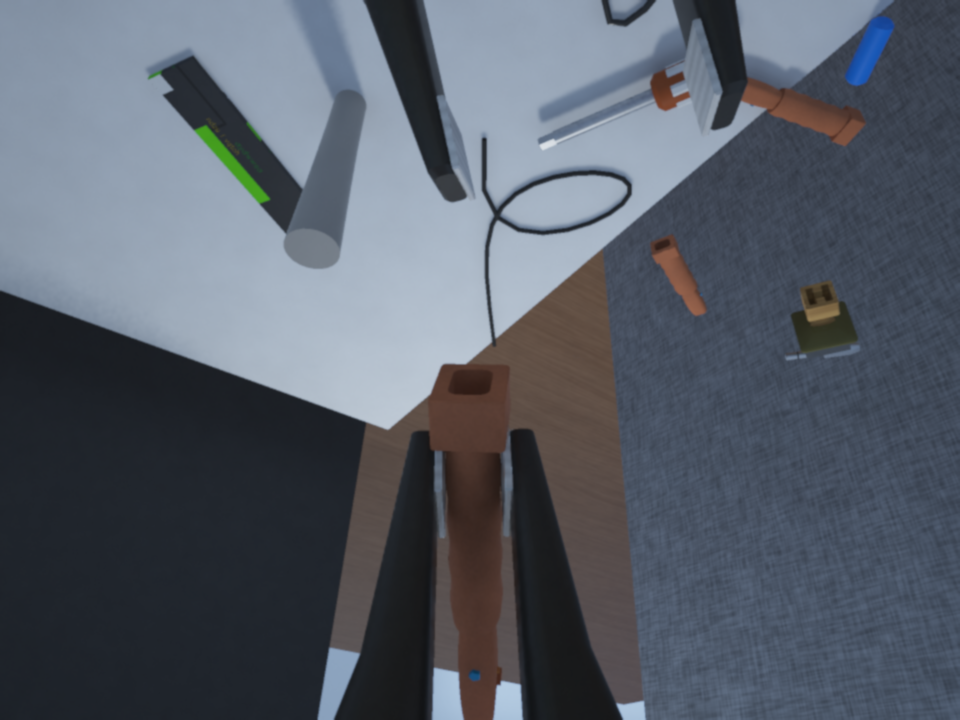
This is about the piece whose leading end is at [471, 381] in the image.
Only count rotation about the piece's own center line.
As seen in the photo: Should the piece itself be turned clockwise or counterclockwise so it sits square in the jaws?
counterclockwise

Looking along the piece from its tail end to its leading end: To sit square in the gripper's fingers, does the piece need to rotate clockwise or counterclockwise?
clockwise

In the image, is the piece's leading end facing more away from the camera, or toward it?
toward
